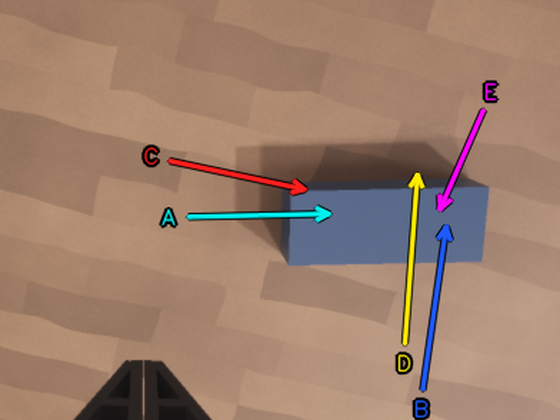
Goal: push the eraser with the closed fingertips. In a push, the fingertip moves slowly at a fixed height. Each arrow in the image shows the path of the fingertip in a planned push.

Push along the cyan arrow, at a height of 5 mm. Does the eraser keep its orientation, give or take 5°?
Yes
